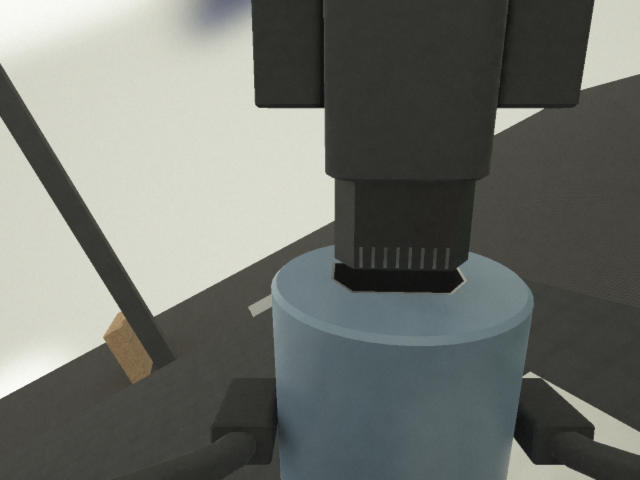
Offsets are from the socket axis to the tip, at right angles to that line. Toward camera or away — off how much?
2.6 mm toward the camera.

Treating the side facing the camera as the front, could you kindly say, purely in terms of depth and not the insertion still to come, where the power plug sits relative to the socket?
In front of it
